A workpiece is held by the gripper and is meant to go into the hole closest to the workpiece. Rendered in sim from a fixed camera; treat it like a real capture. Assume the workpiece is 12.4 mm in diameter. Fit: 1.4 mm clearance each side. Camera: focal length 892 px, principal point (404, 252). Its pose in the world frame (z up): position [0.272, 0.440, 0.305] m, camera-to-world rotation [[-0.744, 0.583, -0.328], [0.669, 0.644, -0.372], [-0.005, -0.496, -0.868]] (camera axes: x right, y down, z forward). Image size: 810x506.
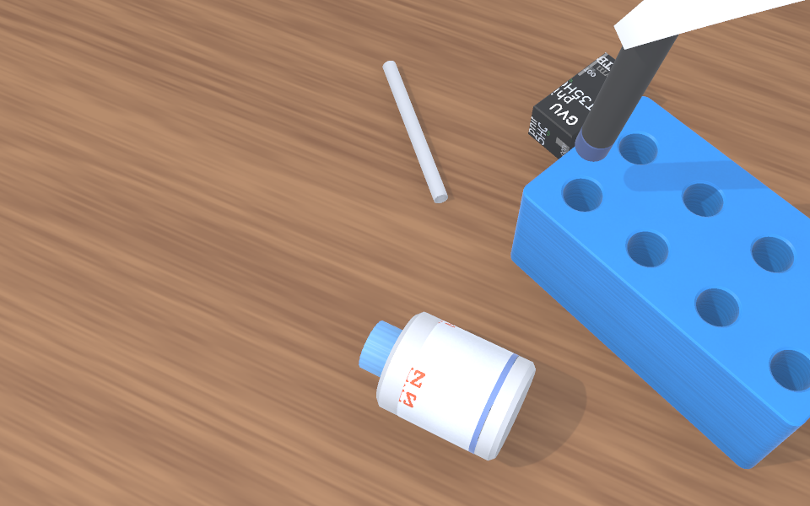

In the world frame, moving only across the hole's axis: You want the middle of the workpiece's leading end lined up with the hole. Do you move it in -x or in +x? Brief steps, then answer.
Move right ≈ 2.0 mm, along [-0.48, 0.88, 0.00]
Move away from the camera ≈ 0.1 mm, along [-0.88, -0.48, 0.00]
x: 2.0 × -0.48 + 0.1 × -0.88 = -1.0 mm
=> -x
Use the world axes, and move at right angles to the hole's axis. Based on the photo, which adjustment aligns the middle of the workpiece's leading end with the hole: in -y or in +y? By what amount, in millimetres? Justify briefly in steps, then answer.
Move right ≈ 2.0 mm, along [-0.48, 0.88, 0.00]
Move away from the camera ≈ 0.1 mm, along [-0.88, -0.48, 0.00]
y: 2.0 × 0.88 + 0.1 × -0.48 = 1.7 mm
=> 1.7 mm +y
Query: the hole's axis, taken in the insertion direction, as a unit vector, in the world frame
[0.00, 0.00, -1.00]
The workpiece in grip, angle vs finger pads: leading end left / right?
right
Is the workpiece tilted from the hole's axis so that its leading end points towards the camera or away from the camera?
away
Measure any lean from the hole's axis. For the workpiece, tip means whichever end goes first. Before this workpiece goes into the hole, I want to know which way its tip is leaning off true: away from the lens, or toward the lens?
Away from the lens
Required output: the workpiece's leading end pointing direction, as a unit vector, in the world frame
[-0.10, -0.17, -0.98]
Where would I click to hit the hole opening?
(583, 193)
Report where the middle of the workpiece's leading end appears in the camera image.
(591, 146)
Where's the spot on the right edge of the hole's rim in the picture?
(602, 198)
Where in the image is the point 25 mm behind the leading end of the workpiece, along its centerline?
(609, 114)
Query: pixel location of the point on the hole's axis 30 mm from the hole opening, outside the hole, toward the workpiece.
(597, 147)
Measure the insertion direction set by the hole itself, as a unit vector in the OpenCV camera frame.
[0.01, 0.50, 0.87]
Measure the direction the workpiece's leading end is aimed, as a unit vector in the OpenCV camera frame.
[-0.03, 0.31, 0.95]
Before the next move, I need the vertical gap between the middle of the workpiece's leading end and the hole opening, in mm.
29.3
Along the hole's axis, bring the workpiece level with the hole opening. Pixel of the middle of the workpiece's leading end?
(578, 192)
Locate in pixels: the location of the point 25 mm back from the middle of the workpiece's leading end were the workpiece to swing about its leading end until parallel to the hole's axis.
(604, 102)
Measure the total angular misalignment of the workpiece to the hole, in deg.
12
